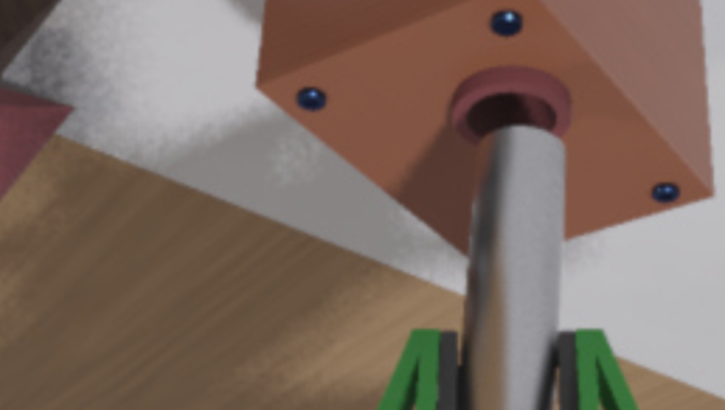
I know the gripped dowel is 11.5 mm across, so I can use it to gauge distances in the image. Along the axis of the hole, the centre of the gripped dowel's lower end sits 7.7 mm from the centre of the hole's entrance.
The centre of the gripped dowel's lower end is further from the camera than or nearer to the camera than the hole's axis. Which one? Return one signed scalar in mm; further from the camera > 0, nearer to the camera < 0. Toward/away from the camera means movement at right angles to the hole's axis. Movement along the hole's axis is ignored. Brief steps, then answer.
Leading end at [522, 144], hole at [511, 119]
Gap along the axis ≈ 7.7 mm
Pushed straight in, it lands at [523, 95]
Its miss has a component of 23.4 px nearer to the camera
Scale that way ≈ 4.47 px/mm
Offset = 23.4 / 4.47 = 5.2 mm
Answer: -5.2
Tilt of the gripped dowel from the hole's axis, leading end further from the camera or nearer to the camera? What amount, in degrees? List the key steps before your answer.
Leading end at [522, 144]
30 mm back along its center line: [508, 350]
If it were straight, that would be at [520, 354]
The difference has a component of 3.1 px nearer to the camera
At about 3.74 px/mm, that's 3.1 / 3.74 = 0.8 mm
Its rear end leans asin(0.8 / 30) = 2° that way, so its leading end points further from the camera
Answer: 2 degrees further
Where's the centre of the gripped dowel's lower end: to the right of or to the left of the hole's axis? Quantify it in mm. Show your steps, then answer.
Leading end at [522, 144], hole at [511, 119]
Gap along the axis ≈ 7.7 mm
Pushed straight in, it lands at [523, 95]
Its miss has a component of 11.4 px to the right
Scale that way ≈ 7.55 px/mm
Offset = 11.4 / 7.55 = 1.5 mm
Answer: 1.5 mm right
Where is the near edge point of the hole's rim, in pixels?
[511, 91]
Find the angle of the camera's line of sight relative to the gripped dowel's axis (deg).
54
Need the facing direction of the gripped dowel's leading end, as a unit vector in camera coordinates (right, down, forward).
[0.08, -0.86, 0.50]
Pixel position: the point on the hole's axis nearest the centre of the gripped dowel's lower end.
[510, 166]
